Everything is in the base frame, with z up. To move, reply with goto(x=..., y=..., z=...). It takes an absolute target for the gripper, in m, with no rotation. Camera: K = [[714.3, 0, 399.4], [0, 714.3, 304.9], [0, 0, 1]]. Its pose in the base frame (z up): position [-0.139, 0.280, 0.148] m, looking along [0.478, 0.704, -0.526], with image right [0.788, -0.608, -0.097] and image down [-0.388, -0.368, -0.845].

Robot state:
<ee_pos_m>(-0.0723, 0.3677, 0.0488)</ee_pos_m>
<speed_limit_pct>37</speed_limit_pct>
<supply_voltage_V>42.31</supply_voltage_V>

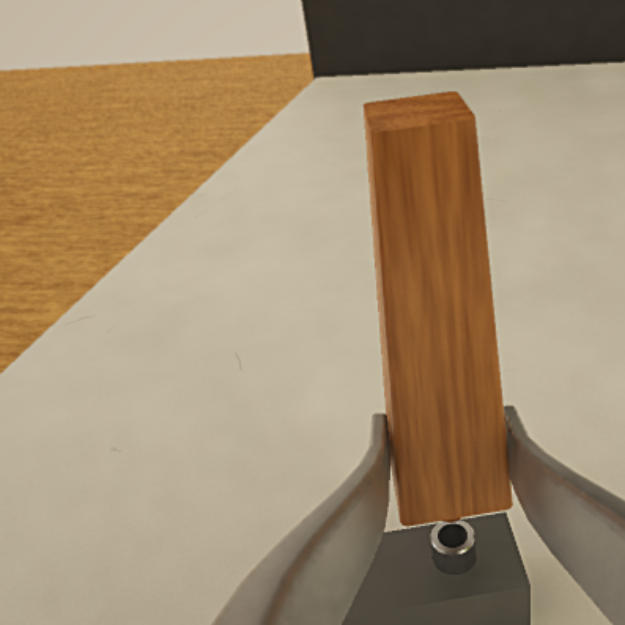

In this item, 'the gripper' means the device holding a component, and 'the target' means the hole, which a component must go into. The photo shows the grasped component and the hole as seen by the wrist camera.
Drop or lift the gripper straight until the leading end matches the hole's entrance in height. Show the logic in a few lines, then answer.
Now at (-0.0723, 0.3677, 0.0488)
Move by (0.0000, 0.0000, -0.0071)
x: -0.0723 + 0.0000 = -0.0723
y: 0.3677 + 0.0000 = 0.3677
z: 0.0488 - 0.0071 = 0.0417
=> goto(x=-0.0723, y=0.3677, z=0.0417)
